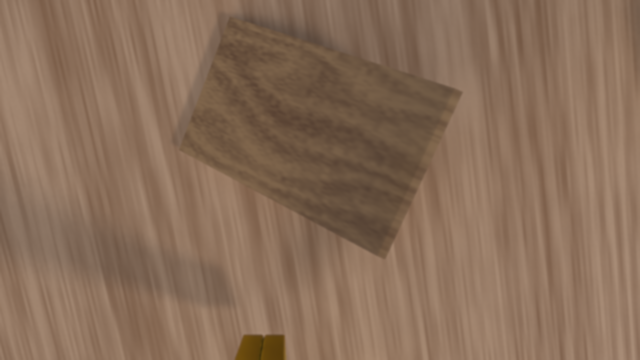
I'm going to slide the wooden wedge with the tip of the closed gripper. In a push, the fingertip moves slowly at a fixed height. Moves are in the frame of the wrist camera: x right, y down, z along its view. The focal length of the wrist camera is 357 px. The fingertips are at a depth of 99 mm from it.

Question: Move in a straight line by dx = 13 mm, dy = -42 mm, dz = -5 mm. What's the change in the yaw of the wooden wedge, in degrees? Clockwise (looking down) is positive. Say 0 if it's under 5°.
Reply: 0
